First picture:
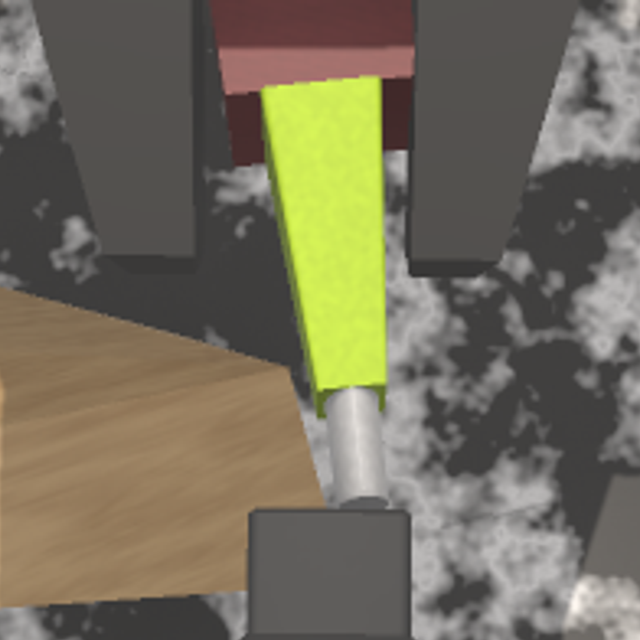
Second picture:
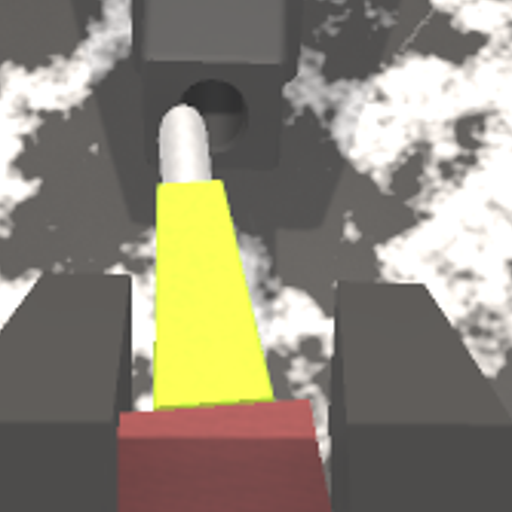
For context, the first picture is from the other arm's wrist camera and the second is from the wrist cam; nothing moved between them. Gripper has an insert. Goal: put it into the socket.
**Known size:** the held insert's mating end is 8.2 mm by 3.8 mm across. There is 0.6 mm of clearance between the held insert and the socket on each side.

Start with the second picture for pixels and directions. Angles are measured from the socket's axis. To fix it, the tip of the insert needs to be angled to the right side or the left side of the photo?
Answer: It needs to be angled to the right side.

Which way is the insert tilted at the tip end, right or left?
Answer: Left

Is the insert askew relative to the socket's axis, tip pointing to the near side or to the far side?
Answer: Far side

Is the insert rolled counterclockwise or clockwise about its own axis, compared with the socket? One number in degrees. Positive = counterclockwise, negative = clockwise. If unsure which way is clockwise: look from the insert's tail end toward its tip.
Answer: 0

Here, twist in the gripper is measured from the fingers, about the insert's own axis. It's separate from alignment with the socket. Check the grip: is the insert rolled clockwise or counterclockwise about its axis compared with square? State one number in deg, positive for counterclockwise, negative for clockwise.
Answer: 0

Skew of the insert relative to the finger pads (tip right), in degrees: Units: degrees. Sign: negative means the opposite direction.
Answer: -7
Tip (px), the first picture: (362, 507)
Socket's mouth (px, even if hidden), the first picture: (329, 531)
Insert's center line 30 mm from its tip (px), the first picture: (317, 97)
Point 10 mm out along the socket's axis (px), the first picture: (331, 393)
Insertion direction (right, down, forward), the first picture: [-0.01, 1.00, -0.09]
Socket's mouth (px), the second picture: (212, 117)
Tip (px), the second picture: (182, 134)
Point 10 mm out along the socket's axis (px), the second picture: (208, 223)
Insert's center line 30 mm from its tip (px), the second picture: (215, 475)
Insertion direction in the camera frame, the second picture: [0.02, -0.85, 0.52]
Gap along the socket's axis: 1.8 mm
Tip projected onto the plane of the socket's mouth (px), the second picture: (183, 116)
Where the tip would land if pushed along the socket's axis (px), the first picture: (362, 532)

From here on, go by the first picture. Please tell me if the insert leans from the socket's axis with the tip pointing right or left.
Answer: Right

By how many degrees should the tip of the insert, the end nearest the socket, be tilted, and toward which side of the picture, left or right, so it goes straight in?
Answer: 7° to the left
